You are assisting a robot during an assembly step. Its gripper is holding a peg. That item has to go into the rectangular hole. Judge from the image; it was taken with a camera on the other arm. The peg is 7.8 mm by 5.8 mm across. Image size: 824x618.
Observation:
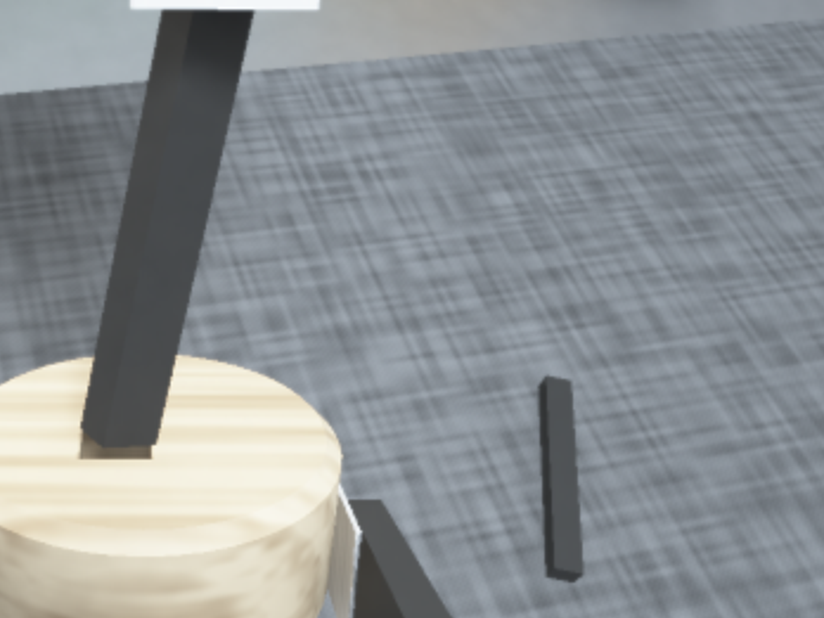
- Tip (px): (118, 437)
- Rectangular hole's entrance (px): (115, 444)
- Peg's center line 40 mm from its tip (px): (188, 104)
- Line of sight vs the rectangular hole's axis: 61°
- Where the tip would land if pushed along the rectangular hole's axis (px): (118, 449)
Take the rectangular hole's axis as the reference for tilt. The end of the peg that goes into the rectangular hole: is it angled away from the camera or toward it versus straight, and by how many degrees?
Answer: Toward the camera, 7°
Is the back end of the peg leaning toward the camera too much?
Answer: No
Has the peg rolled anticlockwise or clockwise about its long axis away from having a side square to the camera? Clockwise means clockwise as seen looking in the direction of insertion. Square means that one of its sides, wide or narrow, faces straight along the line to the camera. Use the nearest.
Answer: Anticlockwise
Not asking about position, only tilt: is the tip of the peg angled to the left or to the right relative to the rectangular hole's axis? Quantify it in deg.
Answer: Left, 11°
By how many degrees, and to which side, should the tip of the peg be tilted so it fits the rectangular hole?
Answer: 11° to the right
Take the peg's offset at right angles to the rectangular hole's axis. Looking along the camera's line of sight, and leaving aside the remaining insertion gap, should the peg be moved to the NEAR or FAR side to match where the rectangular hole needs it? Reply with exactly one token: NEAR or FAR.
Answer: FAR
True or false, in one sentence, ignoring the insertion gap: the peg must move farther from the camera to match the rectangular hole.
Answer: True, it must move farther from the camera.
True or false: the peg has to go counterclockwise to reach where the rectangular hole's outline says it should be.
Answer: False.
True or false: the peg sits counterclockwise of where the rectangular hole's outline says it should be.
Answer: True.
